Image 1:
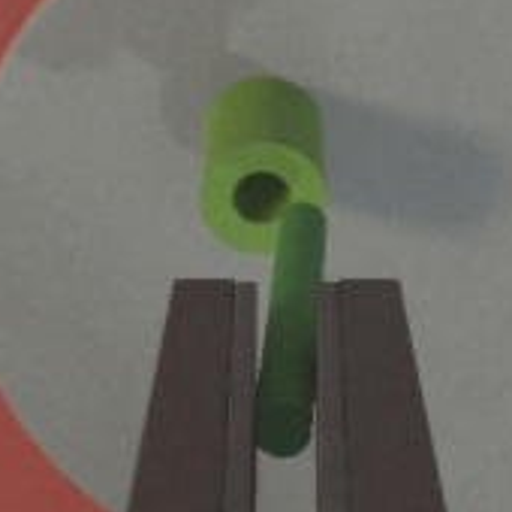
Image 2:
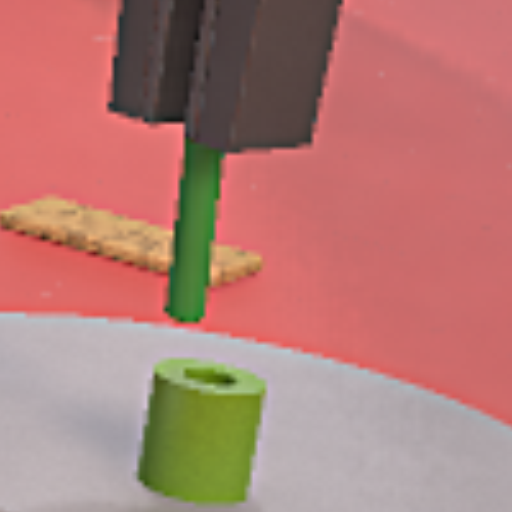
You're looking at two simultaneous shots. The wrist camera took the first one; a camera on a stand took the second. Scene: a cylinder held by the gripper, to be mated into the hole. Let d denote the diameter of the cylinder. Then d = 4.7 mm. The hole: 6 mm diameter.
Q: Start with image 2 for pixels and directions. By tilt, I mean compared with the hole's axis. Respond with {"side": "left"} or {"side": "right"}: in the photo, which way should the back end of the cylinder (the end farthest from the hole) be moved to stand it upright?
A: {"side": "right"}
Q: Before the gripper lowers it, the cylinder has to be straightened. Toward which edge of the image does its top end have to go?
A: Right
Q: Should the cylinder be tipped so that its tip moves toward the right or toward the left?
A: Its tip should move toward the left.
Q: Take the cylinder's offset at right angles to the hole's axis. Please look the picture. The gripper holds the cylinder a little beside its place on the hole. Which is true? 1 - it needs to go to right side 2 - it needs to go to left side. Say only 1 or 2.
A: 1
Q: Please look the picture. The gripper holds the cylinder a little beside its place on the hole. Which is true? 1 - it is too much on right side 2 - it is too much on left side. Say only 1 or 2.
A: 2
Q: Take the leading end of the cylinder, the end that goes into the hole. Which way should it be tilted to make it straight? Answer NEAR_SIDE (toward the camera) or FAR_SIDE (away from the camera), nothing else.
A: NEAR_SIDE
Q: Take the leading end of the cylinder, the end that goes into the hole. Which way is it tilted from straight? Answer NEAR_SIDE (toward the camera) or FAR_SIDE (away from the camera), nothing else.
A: FAR_SIDE
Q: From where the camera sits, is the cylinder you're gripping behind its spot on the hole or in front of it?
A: Behind
